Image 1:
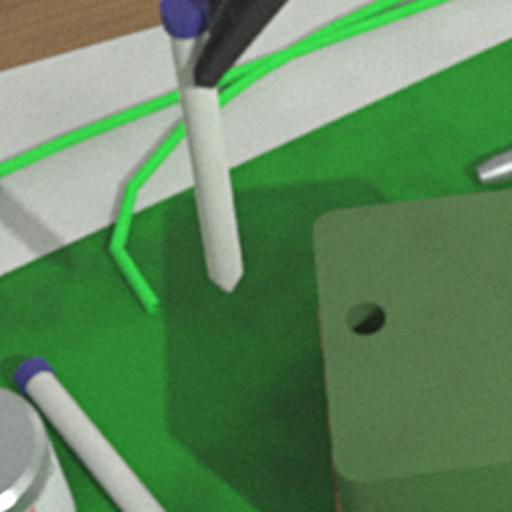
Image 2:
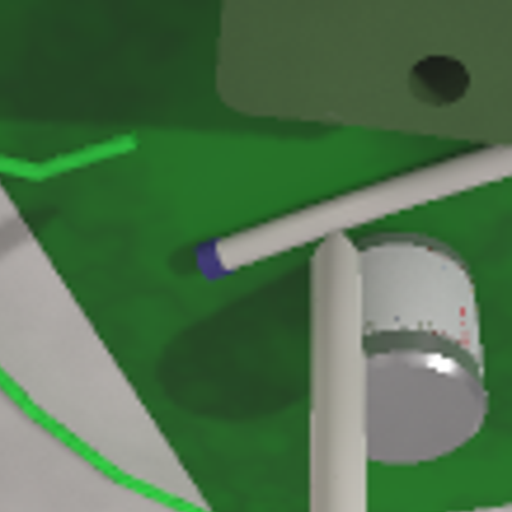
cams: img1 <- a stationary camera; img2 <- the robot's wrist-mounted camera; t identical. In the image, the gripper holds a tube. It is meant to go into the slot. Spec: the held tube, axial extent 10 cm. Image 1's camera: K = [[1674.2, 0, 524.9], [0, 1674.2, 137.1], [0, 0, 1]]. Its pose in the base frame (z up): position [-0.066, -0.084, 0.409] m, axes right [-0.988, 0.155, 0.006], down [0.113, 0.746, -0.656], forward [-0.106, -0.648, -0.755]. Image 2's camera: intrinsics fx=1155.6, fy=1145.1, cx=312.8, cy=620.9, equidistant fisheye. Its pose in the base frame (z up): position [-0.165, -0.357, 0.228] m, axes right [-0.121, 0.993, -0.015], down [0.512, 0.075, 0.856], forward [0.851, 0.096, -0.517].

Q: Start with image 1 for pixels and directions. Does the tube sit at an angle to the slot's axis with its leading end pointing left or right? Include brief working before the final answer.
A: Leading end at (228,288)
50 mm back along its center line: (208,159)
If it were straight, that would be at (200,160)
The difference has a component of 7.8 px right
At about 4.44 px/mm, that's 7.8 / 4.44 = 1.8 mm
Its tail end leans asin(1.8 / 50) = 2° that way, so its leading end points left
=> Left

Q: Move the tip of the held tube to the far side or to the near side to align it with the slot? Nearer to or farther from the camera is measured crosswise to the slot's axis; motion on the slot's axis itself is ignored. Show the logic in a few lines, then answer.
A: Image 1: leading end at (228,288), slot at (366,318)
Image 2: leading end at (336,234), slot at (438,81)
Let g be the gap along the axis, d the offset away from image 1's camera, and s the offset to the right in image 1
s ≈ -32.5 mm
In image 1 it looks 11.7 mm out along the axis: 0.58 g + 0.82 d + 0.05 s = 11.7
In image 2 it looks -21.4 mm across the axis (right is positive): -0.97 d + 0.22 s = -21.4
Solving: g = 2.2 mm, d = 14.7 mm
=> Near side

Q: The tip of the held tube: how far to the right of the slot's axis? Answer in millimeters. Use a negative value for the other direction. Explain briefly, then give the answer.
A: Leading end at (228,288), slot at (366,318)
Gap along the axis ≈ 3.0 mm
Pushed straight in, it lands at (229,295)
Its miss has a component of 130.5 px left
Scale that way ≈ 4.02 px/mm
Offset = 130.5 / 4.02 = 32.5 mm
=> -32.5
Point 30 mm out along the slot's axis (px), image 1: (357,245)
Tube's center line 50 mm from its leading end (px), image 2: (338,435)
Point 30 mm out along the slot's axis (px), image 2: (451,187)
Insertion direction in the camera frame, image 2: [0.02, -0.86, 0.52]
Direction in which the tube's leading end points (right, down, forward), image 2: [0.01, -0.84, 0.55]
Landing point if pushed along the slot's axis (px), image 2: (336,223)

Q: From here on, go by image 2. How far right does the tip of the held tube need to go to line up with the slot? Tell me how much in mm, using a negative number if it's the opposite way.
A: 18.7

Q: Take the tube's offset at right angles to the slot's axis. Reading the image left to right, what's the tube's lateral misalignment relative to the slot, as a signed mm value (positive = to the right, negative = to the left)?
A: -18.7 mm
